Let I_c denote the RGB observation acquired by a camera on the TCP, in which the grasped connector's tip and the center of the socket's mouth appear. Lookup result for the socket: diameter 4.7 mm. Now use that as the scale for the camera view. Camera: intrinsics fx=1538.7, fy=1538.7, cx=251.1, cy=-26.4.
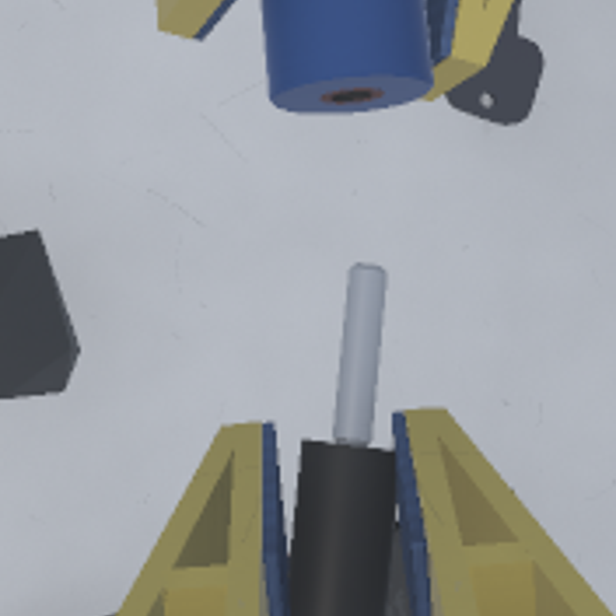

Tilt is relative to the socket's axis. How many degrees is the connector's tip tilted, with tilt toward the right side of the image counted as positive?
11°
